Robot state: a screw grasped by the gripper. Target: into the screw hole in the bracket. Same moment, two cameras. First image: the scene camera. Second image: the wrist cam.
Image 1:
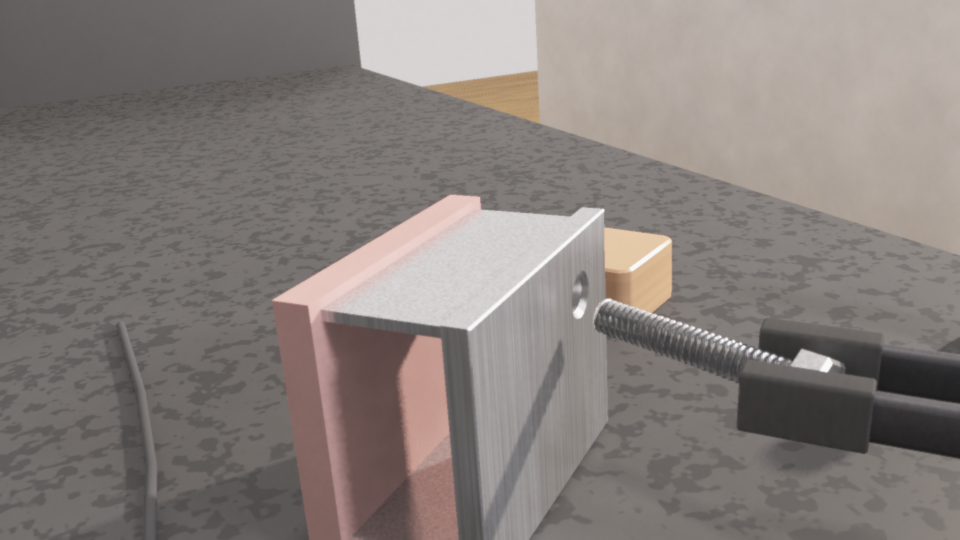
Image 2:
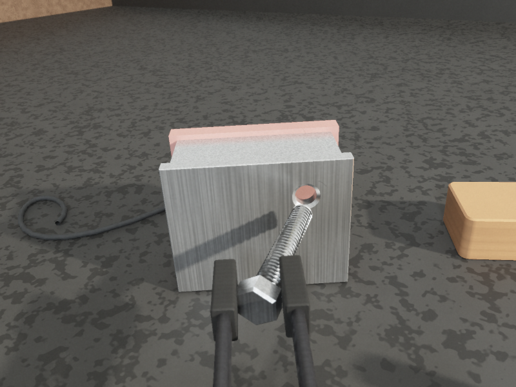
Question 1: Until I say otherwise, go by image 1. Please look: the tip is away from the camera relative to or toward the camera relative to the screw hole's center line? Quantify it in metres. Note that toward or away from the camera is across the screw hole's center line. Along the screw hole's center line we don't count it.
Toward, 0.0007 m
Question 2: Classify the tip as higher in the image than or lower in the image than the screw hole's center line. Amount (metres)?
Lower, 0.0050 m
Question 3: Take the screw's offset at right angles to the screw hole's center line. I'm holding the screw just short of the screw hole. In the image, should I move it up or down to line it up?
up
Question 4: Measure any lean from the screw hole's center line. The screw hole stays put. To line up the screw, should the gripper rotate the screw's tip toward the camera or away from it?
Rotate the tip 19° toward the camera.
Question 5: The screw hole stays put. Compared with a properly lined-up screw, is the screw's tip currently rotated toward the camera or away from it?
The tip is rotated 19° away from the camera.
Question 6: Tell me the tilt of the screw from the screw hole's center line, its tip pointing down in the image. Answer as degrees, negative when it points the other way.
-10
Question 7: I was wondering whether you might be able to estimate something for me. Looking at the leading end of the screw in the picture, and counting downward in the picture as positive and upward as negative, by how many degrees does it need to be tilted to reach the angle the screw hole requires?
+10°
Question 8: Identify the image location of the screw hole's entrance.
(580, 294)
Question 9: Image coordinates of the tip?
(603, 315)
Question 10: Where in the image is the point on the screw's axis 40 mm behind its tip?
(728, 359)
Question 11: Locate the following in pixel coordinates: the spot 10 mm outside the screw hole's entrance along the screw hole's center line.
(614, 298)
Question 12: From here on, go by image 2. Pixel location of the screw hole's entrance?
(306, 196)
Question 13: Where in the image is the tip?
(302, 212)
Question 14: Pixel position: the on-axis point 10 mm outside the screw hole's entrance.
(309, 206)
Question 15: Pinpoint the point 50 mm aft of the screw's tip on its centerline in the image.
(268, 279)
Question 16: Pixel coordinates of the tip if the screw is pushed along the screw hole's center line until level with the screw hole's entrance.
(300, 204)
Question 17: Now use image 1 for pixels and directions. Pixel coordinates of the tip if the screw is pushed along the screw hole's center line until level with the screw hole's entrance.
(577, 312)
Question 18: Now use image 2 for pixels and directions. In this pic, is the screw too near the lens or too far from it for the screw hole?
Too far
